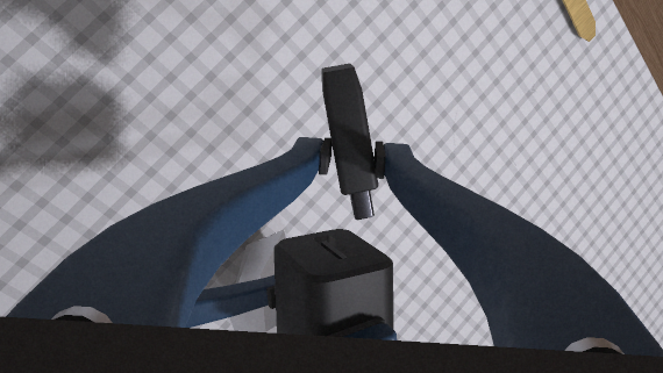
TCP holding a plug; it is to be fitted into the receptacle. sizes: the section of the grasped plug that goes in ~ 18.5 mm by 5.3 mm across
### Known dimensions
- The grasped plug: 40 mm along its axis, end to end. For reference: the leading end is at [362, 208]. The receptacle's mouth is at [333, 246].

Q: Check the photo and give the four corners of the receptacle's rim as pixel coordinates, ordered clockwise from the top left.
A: [311, 238], [329, 234], [357, 255], [339, 259]
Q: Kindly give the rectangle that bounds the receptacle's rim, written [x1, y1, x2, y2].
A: [311, 234, 357, 259]
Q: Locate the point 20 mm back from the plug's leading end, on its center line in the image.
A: [349, 138]
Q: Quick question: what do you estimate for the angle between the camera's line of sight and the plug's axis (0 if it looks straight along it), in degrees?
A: 72.3
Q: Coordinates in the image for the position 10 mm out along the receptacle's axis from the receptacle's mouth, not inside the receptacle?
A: [332, 211]
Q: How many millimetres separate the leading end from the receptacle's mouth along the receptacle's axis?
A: 11.0 mm
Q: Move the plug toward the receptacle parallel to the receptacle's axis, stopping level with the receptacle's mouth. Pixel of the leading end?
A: [362, 246]
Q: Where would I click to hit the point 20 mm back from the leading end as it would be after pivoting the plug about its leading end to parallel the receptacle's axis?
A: [360, 137]
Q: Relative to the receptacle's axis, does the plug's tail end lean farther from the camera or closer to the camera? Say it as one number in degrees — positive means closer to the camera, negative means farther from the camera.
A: 0.4
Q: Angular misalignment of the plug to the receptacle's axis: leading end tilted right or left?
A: Right
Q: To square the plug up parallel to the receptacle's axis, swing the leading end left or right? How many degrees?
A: 8.6° left
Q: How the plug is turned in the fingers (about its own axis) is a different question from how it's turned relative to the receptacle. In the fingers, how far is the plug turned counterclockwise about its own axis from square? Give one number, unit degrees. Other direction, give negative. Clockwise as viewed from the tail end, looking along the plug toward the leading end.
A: 4.9
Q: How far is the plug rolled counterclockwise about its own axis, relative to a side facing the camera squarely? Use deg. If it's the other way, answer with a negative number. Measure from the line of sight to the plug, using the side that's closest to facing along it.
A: 1.8
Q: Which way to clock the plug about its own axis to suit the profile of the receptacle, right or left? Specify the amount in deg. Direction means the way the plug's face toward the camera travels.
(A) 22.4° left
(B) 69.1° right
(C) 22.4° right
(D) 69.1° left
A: C
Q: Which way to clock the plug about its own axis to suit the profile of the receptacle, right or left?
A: Right
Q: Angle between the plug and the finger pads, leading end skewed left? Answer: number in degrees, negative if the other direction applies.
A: -13.7
